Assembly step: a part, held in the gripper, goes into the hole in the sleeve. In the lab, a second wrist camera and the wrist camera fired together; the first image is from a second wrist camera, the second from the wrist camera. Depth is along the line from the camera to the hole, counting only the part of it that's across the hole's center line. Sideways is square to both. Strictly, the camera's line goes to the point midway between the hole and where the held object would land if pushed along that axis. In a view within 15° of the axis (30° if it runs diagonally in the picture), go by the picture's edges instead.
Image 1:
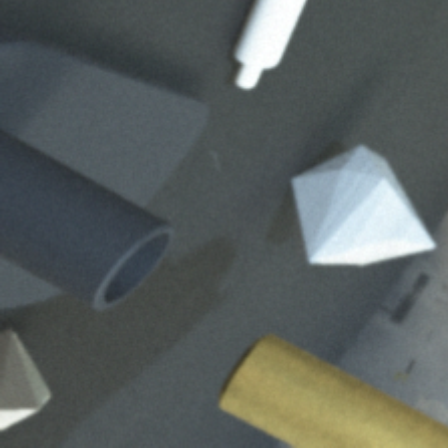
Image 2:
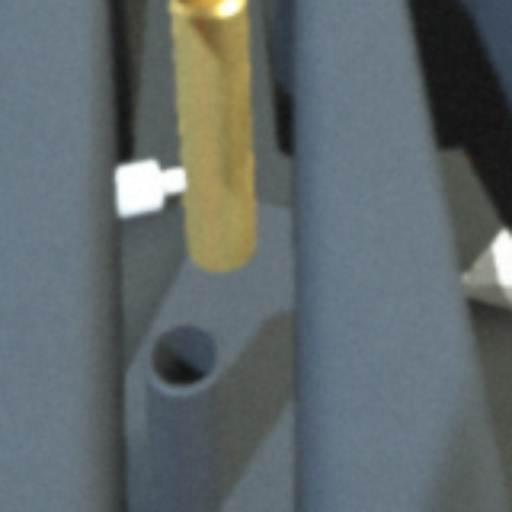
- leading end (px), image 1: (240, 366)
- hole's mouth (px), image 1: (138, 266)
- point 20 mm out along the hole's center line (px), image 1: (250, 329)
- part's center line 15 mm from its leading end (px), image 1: (325, 410)
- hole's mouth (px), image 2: (184, 354)
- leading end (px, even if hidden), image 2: (221, 249)
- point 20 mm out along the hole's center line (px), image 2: (180, 262)
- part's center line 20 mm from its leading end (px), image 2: (216, 149)
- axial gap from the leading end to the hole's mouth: 21 mm
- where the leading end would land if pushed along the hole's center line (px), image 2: (223, 346)
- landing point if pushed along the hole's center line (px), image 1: (122, 300)
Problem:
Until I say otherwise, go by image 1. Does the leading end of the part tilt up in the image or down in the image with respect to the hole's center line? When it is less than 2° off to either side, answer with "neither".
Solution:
neither
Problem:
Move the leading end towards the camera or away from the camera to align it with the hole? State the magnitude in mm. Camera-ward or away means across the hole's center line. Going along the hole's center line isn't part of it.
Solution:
5 mm towards
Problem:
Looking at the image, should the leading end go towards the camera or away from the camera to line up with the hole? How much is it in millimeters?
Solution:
5 mm towards
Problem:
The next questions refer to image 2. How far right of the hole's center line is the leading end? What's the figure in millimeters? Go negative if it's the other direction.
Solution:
7
